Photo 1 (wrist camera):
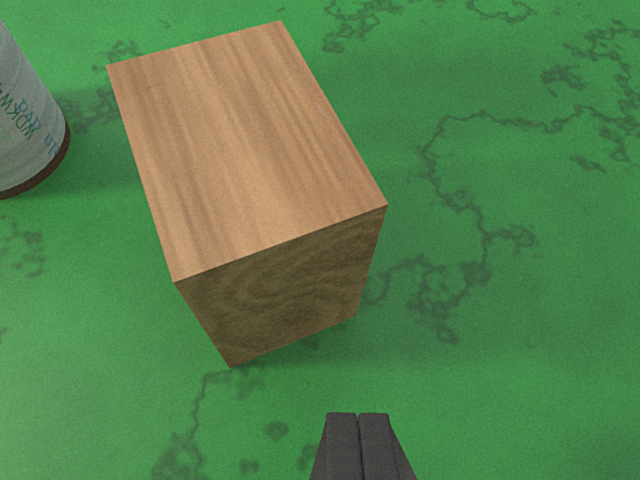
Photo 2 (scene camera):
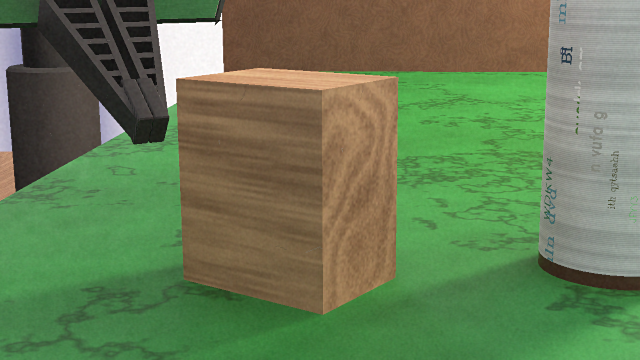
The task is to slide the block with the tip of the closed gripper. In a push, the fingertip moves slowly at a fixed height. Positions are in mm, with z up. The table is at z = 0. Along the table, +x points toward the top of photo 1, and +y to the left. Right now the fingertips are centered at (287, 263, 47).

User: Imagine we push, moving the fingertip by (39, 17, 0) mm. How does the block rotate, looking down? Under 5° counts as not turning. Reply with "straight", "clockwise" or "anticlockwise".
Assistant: straight

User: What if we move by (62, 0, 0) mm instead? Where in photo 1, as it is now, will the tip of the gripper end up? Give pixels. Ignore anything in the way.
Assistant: (347, 185)
